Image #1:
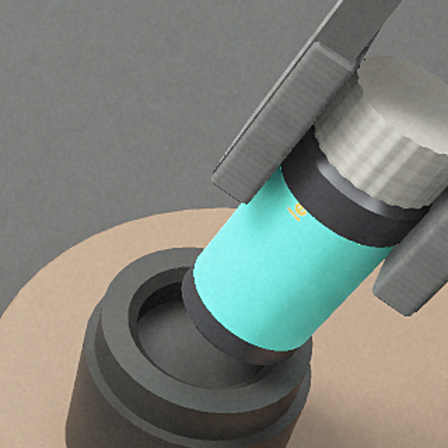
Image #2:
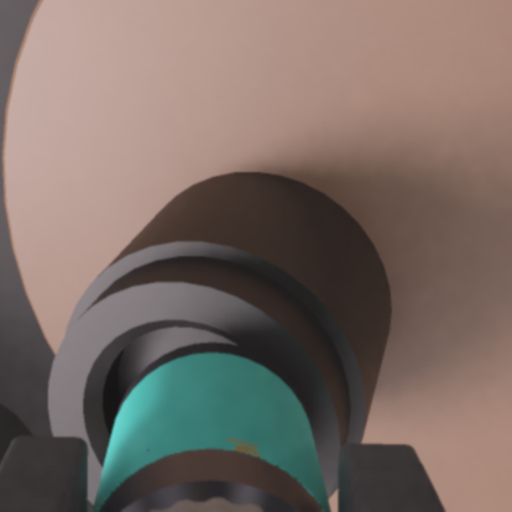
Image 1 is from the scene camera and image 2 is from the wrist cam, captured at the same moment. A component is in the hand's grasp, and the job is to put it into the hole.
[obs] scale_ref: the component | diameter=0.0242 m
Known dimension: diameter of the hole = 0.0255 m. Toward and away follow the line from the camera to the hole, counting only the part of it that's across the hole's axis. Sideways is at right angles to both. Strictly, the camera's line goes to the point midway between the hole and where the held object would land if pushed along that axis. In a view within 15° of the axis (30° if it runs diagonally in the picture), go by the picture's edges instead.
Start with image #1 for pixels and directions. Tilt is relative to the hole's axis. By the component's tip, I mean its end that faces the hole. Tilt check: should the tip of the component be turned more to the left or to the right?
right
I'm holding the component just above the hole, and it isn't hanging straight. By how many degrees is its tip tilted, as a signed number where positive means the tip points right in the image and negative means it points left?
-17°
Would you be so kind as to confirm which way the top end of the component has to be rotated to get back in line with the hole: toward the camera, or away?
Toward
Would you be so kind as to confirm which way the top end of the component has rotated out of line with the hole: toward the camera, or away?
Away
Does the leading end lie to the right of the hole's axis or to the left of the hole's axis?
right
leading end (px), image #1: (234, 318)
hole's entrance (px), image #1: (206, 325)
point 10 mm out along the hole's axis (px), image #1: (216, 292)
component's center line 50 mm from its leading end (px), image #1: (396, 132)
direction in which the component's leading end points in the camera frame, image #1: [-0.34, 0.65, 0.68]
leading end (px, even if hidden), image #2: (212, 433)
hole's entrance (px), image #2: (188, 425)
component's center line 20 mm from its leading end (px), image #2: (211, 504)
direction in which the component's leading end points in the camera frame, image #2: [0.01, -0.02, 1.00]
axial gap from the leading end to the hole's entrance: 3 mm
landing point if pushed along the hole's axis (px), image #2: (219, 418)
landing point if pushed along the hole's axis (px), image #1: (230, 329)
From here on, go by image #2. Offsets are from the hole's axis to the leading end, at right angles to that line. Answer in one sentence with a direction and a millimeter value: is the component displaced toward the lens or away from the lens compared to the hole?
It is displaced 3 mm toward the lens.
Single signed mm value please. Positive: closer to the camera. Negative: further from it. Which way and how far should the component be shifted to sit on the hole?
-3
